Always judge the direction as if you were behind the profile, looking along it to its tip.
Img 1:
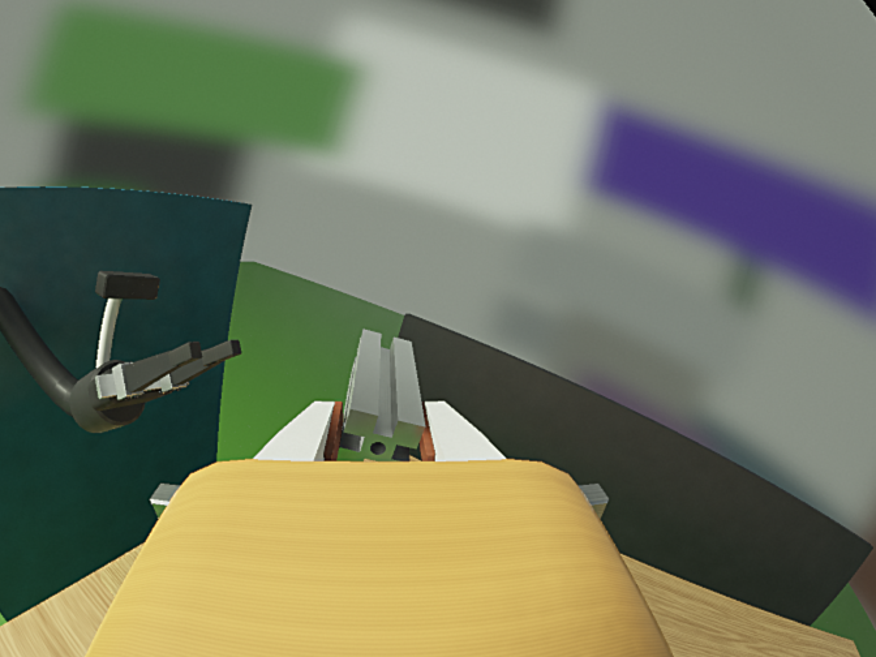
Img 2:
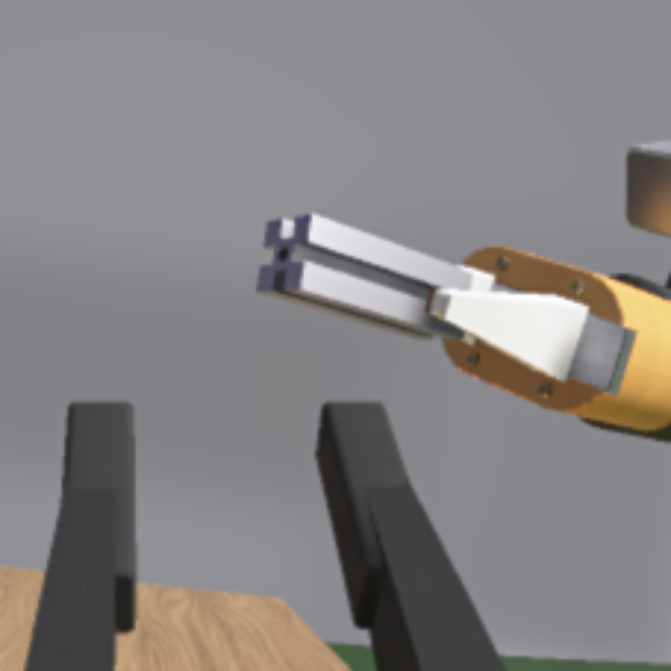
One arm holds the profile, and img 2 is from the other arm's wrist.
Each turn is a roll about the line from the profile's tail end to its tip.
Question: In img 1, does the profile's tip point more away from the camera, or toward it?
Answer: away
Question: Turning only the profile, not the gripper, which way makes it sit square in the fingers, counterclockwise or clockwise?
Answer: counterclockwise
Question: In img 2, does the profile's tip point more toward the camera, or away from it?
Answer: toward
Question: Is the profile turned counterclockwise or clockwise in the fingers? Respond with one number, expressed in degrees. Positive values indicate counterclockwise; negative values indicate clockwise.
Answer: -15
